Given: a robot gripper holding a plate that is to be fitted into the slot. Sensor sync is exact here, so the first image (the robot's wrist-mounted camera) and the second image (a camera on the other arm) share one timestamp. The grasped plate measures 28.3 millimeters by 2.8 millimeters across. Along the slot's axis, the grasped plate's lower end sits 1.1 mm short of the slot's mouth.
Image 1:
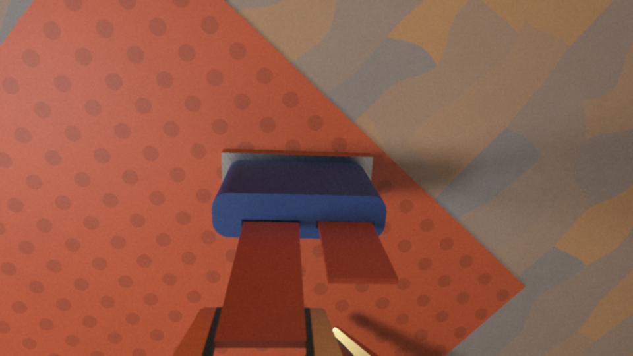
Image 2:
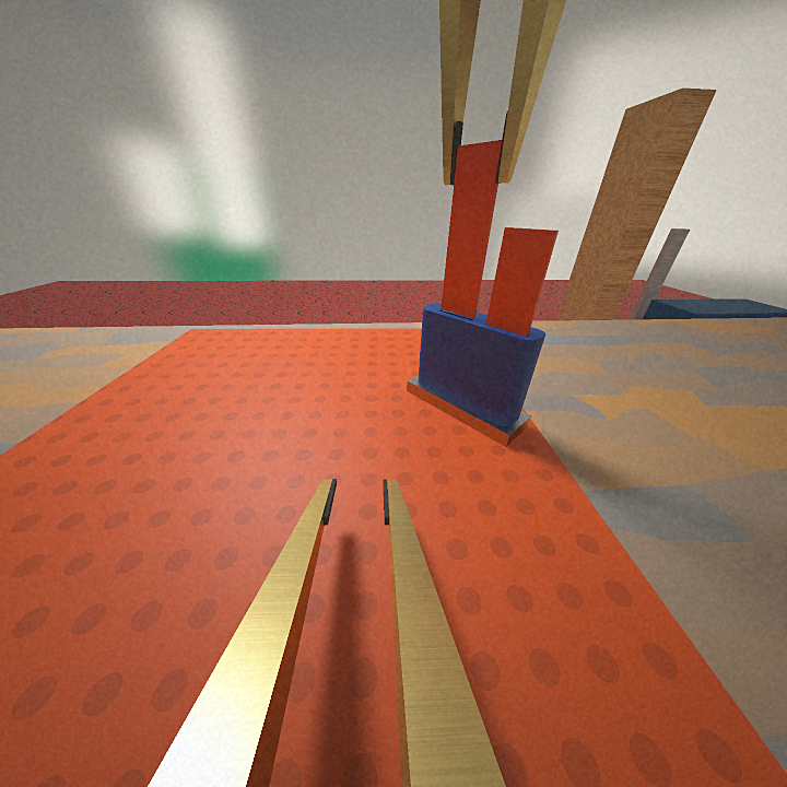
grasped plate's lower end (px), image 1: (271, 224)
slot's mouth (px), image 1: (270, 223)
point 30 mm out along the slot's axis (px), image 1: (268, 250)
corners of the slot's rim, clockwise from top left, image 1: (242, 220), (299, 221), (298, 227), (242, 226)
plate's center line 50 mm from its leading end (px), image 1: (266, 273)
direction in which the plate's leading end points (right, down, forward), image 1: [-0.06, -0.30, 0.95]
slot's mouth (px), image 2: (456, 314)
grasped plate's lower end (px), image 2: (457, 313)
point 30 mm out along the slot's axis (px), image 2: (462, 270)
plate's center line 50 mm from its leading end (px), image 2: (468, 234)
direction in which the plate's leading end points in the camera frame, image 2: [-0.01, 0.84, 0.55]
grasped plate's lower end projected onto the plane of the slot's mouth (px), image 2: (457, 314)
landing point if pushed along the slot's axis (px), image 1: (271, 223)
